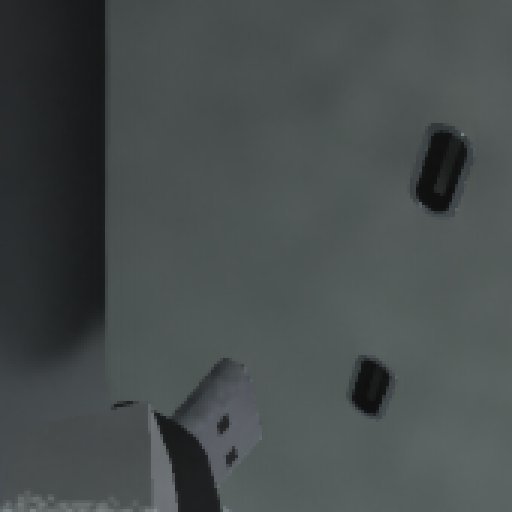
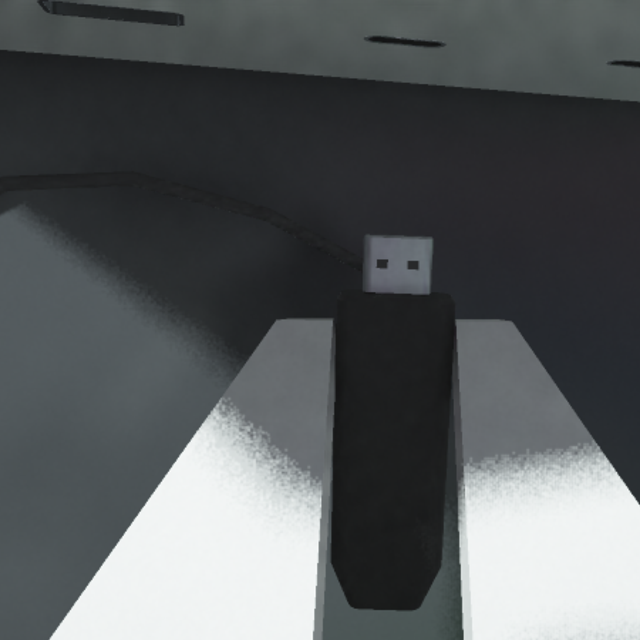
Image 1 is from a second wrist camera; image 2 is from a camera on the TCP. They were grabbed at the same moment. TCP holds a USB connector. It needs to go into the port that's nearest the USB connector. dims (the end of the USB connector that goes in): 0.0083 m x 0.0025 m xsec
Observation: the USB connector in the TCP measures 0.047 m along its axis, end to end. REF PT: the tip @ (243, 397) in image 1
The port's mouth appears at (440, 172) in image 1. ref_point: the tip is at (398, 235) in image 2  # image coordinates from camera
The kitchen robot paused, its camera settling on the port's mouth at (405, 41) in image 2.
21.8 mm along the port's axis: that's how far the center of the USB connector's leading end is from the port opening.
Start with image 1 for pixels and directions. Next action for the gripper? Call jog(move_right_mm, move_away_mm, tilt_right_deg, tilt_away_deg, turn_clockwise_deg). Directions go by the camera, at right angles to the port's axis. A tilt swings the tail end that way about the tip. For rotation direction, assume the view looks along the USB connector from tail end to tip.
jog(-0.1, 0.0, 0, 0, 15)

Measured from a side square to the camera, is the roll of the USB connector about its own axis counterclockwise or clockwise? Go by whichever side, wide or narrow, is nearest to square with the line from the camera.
counterclockwise
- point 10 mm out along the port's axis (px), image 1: (351, 273)
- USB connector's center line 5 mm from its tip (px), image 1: (195, 451)
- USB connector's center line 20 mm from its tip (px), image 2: (392, 398)
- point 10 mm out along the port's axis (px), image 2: (402, 132)
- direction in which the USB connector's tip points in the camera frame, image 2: [0.04, -0.98, -0.19]
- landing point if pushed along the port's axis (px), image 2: (405, 41)
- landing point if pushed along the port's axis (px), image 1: (441, 172)
